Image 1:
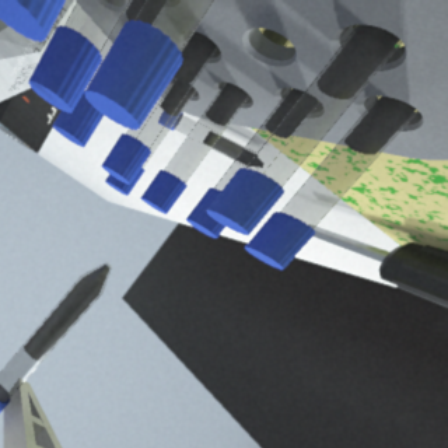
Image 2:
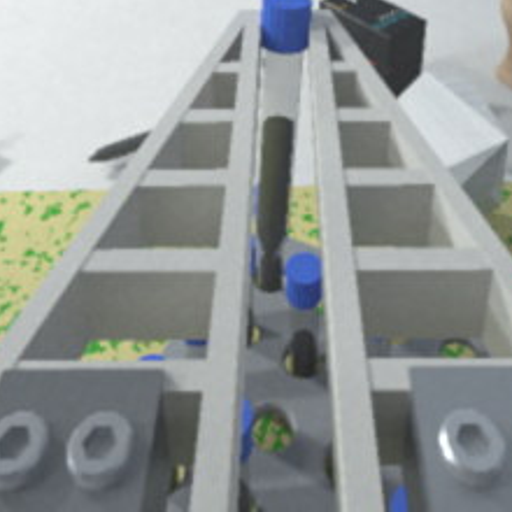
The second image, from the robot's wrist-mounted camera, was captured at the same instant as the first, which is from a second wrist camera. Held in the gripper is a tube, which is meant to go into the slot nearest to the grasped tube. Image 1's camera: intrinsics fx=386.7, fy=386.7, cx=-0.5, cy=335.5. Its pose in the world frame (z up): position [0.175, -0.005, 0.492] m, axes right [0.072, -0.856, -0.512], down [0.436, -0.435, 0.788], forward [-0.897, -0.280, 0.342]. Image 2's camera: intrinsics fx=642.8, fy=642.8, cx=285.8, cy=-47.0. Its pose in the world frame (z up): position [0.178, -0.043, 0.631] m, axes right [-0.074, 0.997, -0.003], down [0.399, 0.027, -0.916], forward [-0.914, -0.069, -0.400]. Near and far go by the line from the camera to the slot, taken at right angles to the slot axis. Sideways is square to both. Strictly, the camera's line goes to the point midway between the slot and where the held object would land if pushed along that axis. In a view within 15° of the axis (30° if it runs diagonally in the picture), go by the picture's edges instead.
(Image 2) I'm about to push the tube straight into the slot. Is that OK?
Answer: Not yet. Swing the tube's back end 4° to the left and 5° toward the viewer, pivoting on its tip. Shift the tube 3 mm toward the viewer. Then push it straight in.
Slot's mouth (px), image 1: (268, 48)
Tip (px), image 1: (109, 264)
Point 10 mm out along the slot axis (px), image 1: (238, 90)
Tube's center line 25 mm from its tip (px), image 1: (57, 324)
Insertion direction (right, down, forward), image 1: [0.51, -0.79, -0.34]
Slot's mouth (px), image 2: (272, 427)
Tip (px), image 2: (269, 259)
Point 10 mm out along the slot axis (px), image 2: (272, 404)
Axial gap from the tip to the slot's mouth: 62 mm
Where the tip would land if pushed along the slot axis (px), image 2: (272, 415)
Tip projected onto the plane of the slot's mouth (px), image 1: (261, 51)

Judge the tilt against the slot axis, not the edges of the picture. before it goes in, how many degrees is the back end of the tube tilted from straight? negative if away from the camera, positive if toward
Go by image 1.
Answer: -4°

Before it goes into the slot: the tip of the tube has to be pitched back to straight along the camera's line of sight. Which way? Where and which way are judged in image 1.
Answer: Away from the lens
